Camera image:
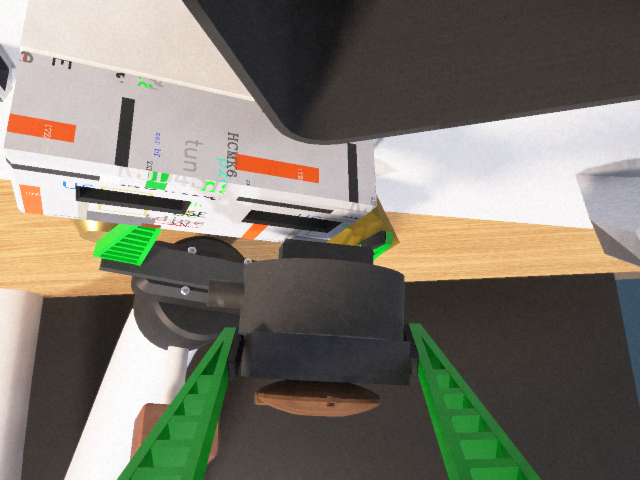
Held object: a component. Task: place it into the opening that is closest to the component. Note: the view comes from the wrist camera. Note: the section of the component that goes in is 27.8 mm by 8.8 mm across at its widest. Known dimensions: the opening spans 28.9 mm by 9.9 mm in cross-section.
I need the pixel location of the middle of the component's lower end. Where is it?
[326, 246]
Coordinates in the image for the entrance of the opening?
[291, 222]
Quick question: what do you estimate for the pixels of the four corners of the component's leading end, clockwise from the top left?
[285, 238], [371, 247], [363, 252], [281, 244]
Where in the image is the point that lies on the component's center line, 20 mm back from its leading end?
[322, 311]
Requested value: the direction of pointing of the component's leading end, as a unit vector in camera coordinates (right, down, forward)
[0.05, -0.97, 0.24]
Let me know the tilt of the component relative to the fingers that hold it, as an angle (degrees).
56
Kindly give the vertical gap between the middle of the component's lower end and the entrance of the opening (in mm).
10
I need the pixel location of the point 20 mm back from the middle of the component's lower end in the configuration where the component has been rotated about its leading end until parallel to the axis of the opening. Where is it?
[327, 310]
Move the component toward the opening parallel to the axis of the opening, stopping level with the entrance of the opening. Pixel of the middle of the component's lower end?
[325, 214]
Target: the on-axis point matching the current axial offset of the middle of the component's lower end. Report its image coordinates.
[291, 252]
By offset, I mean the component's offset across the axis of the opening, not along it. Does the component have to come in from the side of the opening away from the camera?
No
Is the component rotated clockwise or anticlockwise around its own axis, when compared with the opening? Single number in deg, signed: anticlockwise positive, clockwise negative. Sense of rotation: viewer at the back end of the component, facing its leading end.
11
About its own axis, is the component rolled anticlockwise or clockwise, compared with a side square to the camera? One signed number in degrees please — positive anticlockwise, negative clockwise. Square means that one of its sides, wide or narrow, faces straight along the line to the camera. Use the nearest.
-12
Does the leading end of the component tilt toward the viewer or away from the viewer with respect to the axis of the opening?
toward
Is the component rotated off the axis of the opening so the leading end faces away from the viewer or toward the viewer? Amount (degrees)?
4° toward
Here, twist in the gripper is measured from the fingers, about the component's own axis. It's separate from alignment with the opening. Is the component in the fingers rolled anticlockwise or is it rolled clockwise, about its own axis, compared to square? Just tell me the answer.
clockwise
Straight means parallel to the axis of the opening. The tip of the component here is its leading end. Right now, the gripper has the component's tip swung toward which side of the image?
Right
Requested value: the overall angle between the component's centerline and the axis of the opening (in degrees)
6
